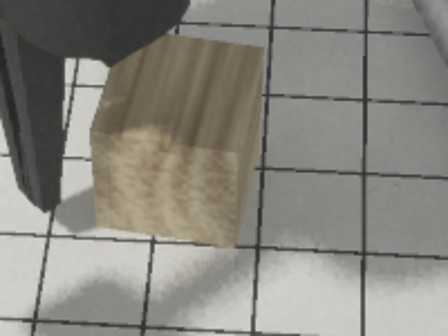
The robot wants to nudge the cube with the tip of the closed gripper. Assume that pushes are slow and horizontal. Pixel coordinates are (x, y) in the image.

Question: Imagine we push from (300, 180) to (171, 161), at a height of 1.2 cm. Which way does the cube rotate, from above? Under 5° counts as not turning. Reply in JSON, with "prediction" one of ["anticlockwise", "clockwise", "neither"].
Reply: {"prediction": "neither"}
